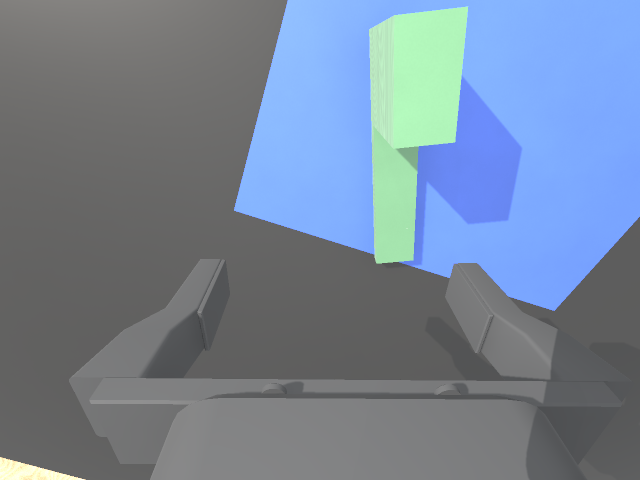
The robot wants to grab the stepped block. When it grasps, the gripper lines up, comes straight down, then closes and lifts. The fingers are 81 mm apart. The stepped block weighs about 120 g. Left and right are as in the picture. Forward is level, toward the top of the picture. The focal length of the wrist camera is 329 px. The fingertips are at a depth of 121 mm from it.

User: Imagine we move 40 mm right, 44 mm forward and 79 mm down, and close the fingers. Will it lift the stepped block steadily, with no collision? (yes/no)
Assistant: yes
